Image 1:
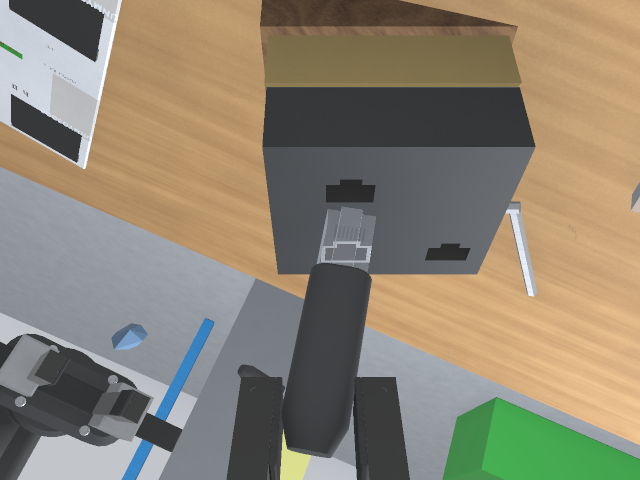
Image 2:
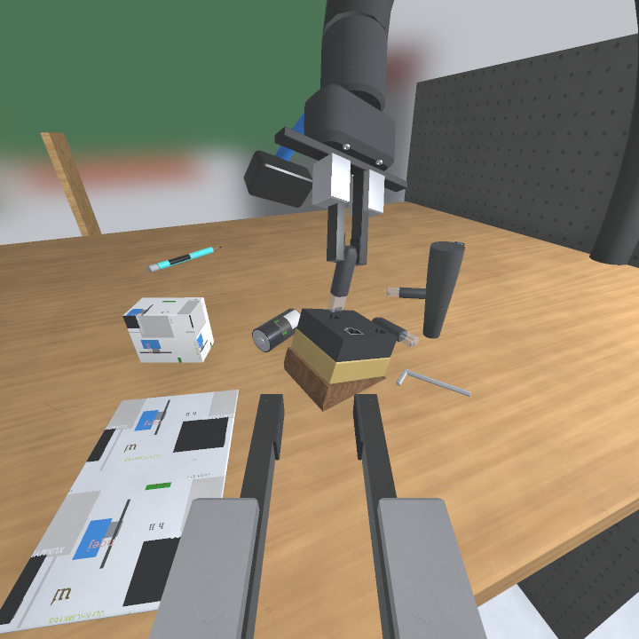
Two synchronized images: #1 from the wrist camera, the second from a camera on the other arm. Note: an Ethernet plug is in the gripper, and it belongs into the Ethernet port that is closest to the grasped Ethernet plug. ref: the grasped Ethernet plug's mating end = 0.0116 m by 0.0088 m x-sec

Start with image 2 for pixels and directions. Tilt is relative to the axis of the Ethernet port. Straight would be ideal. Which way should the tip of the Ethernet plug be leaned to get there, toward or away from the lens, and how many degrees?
Toward the lens, 11°
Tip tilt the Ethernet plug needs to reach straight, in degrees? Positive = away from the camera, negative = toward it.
-11°
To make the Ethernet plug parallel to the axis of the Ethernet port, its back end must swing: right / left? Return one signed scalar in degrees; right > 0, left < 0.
+4
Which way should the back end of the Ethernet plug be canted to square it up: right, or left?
It should be canted right.
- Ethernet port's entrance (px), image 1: (350, 193)
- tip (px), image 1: (351, 218)
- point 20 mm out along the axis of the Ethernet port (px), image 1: (352, 263)
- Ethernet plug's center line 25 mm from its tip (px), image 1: (334, 315)
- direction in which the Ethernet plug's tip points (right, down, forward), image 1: [0.18, -0.88, 0.44]
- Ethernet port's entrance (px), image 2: (332, 316)
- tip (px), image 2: (335, 309)
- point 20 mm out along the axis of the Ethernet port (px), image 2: (338, 294)
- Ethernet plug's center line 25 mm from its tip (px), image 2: (341, 282)
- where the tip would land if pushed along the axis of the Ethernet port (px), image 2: (333, 317)
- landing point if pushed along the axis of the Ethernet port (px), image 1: (350, 195)
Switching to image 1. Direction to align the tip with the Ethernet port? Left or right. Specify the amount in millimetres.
left, 0.1 mm
